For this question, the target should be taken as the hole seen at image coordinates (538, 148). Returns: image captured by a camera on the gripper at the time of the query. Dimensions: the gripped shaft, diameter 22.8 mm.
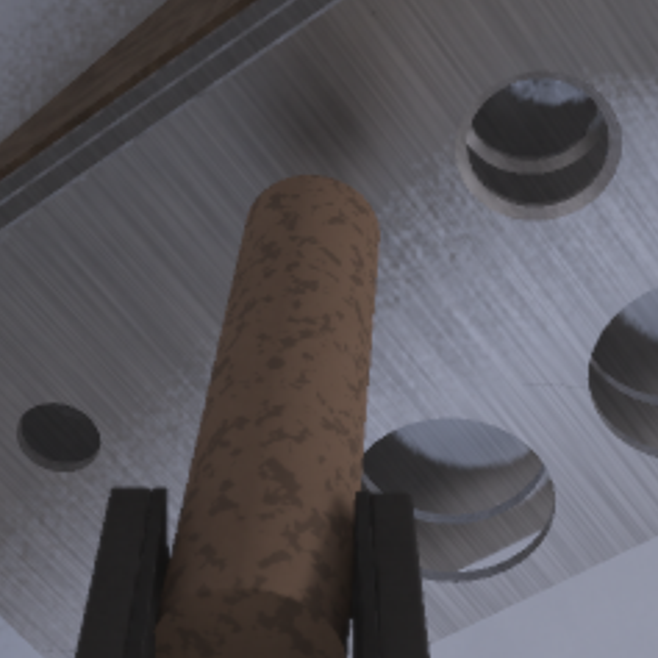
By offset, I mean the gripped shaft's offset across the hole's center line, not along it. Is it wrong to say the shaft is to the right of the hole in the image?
Yes
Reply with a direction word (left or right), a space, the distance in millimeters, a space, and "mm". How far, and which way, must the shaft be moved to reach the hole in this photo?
right 38 mm
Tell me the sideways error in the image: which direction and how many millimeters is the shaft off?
Left, 38 mm
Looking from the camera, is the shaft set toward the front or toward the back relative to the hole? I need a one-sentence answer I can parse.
It is set toward the back.
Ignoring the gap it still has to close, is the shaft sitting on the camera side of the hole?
No
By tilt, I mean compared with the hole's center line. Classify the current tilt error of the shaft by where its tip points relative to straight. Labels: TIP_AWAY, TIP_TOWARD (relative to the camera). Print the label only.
TIP_TOWARD
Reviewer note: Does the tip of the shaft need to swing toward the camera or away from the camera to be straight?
The tip needs to swing 2° away from the camera.
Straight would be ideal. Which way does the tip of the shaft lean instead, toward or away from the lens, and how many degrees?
Toward the lens, 2°
